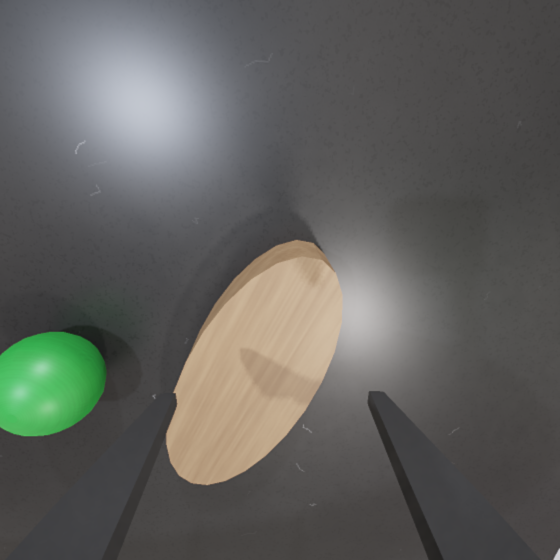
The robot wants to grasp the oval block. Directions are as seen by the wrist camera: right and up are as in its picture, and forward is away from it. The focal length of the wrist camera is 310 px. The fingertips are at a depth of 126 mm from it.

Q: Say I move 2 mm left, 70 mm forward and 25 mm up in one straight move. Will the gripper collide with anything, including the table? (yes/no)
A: yes
